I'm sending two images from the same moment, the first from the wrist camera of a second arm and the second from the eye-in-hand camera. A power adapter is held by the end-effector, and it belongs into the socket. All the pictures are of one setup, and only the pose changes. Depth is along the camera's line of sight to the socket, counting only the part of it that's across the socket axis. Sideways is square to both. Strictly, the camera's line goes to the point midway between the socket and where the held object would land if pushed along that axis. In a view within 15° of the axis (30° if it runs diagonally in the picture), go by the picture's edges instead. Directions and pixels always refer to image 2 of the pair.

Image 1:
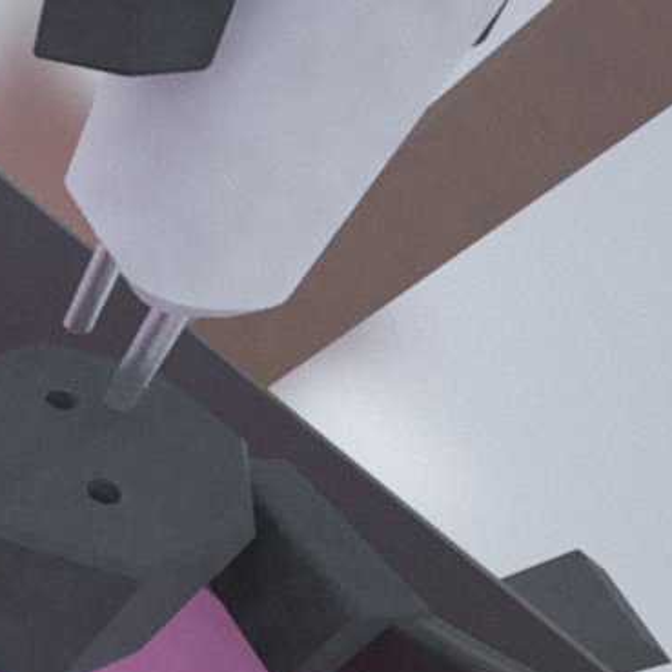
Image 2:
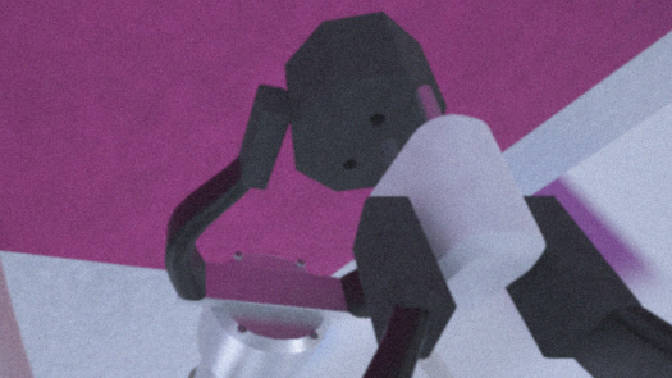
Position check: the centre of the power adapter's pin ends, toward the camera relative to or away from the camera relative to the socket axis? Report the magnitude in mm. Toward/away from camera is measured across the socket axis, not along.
toward, 8 mm
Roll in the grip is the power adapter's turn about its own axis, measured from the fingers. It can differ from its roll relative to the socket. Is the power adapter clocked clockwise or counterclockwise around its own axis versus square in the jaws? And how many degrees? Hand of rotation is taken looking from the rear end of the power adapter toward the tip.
clockwise, 13°
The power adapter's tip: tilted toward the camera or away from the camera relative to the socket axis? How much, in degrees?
0°
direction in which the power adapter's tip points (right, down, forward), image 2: [-0.01, -0.81, 0.58]

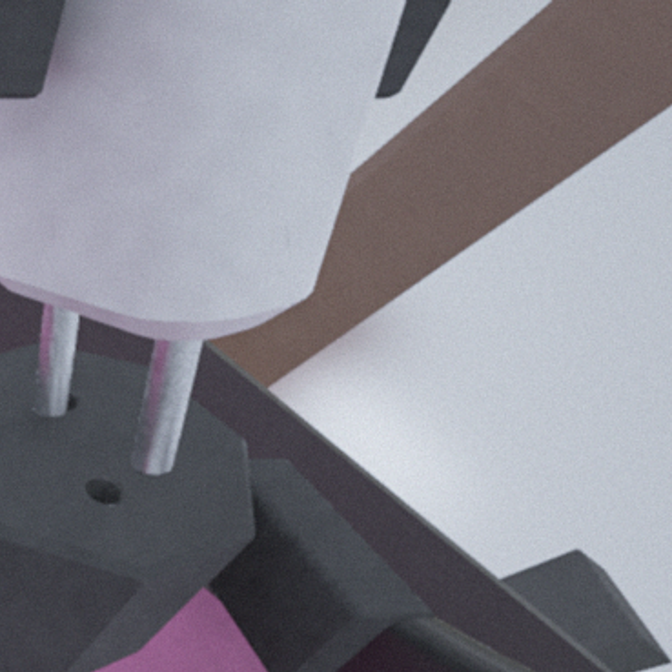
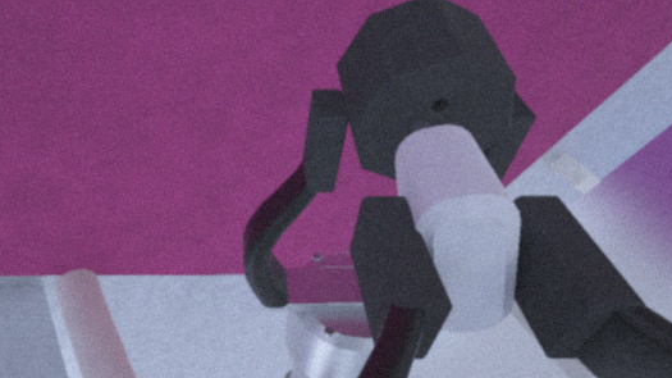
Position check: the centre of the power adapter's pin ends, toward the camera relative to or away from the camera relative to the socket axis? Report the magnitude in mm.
away, 3 mm
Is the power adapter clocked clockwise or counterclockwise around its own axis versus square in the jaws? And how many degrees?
counterclockwise, 16°
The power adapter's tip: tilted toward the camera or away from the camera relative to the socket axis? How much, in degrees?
away, 19°
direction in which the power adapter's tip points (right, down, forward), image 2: [0.15, -0.60, 0.79]
